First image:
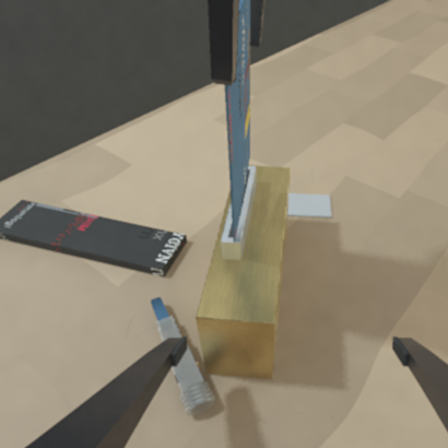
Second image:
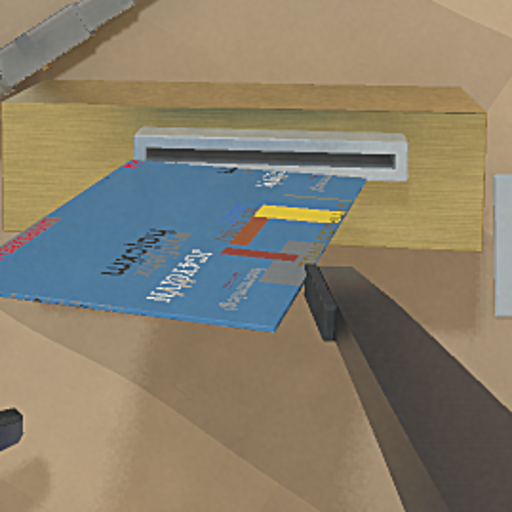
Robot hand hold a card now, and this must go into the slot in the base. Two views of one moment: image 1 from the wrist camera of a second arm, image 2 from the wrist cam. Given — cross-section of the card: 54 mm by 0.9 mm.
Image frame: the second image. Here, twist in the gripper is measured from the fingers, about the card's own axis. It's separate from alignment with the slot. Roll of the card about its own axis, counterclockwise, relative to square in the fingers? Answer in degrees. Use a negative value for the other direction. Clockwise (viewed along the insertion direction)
+1
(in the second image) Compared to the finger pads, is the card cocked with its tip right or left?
Right
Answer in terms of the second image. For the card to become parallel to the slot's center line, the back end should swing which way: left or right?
Right
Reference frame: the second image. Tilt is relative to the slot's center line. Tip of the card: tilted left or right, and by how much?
Right by 11°
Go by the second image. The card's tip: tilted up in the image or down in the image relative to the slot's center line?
Up
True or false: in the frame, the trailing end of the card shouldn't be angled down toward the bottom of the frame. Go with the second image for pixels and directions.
True
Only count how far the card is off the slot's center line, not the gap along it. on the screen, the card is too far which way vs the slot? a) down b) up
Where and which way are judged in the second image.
a
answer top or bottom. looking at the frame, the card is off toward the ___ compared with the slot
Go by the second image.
bottom
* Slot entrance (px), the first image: (240,199)
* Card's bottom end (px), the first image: (242,197)
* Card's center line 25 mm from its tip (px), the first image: (241,158)
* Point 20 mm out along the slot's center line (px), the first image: (238,165)
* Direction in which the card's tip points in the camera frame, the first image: [-0.08, 0.54, 0.84]
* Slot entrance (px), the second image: (267,158)
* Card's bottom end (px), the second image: (244,170)
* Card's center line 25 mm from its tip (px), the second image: (212,199)
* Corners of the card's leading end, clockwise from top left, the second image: (136,159), (360,177), (359,181), (136,163)
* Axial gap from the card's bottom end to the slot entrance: 0.0054 m
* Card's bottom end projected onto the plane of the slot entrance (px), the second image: (245,165)
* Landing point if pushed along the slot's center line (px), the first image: (242,206)
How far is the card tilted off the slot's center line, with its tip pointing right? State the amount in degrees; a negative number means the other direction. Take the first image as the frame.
-1
